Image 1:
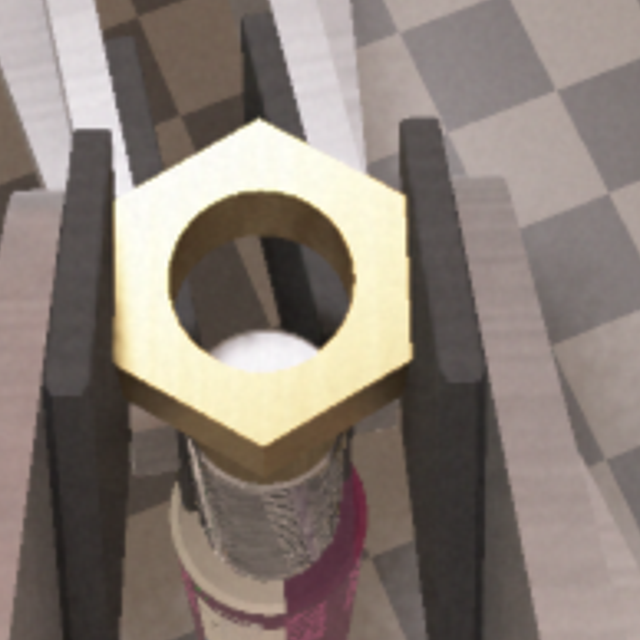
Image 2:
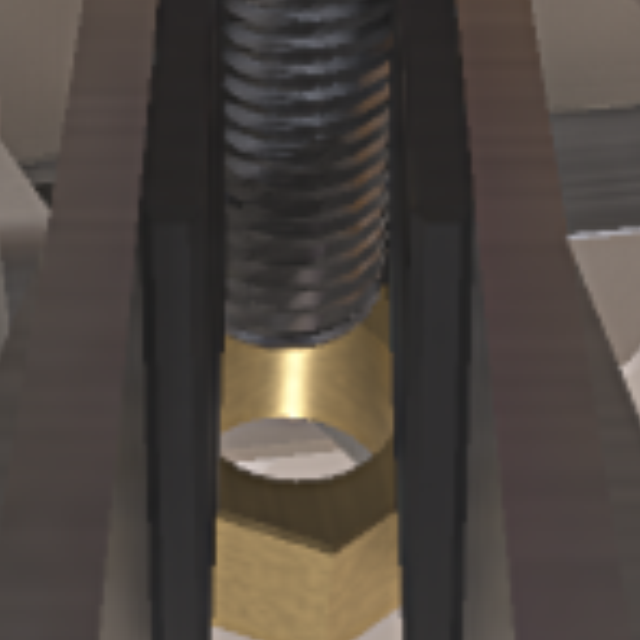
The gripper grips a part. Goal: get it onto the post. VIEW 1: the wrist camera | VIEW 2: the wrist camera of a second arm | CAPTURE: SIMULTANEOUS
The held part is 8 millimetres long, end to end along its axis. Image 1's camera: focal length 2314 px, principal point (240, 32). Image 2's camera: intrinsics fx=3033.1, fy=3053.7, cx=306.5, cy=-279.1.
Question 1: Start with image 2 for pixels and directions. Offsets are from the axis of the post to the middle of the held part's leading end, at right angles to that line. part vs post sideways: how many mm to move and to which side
1 mm, left
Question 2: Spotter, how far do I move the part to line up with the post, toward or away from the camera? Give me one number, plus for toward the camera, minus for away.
-4 mm
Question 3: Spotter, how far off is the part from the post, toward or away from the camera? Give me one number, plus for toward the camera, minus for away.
+4 mm
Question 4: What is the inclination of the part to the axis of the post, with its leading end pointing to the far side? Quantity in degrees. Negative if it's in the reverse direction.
0
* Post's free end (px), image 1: (265, 407)
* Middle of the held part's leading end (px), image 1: (262, 320)
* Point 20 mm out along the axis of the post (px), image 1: (262, 315)
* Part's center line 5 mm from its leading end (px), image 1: (261, 296)
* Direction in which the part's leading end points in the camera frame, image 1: [0.02, 0.38, 0.92]
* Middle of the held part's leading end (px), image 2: (295, 390)
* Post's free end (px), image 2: (282, 275)
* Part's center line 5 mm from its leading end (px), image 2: (290, 456)
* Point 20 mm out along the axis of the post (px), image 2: (266, 532)
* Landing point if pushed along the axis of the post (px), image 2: (298, 347)
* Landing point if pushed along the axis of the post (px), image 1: (262, 334)
